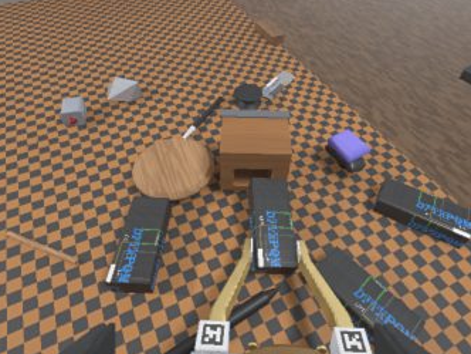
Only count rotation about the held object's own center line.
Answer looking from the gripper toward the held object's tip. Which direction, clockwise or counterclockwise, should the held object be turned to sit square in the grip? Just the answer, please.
Counterclockwise
